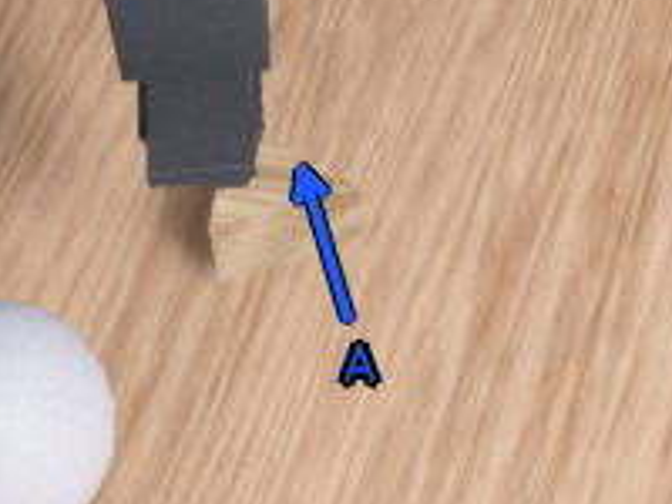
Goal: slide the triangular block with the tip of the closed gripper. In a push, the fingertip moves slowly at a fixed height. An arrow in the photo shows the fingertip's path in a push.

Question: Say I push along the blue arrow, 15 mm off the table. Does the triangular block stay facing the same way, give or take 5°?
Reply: No.
